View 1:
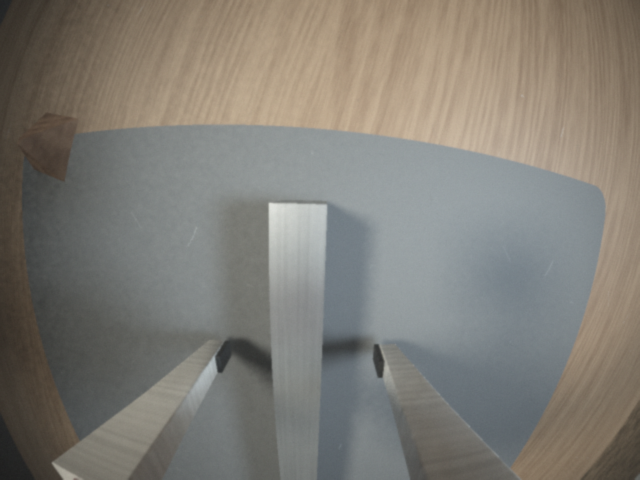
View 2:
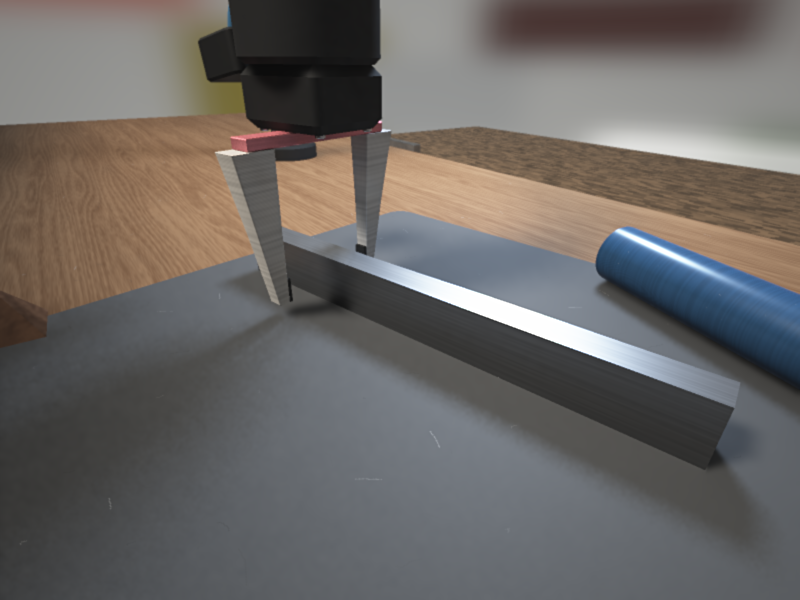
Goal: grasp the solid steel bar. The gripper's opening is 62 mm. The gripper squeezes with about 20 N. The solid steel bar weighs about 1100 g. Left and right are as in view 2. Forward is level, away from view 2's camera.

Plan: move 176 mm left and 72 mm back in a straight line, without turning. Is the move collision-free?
No
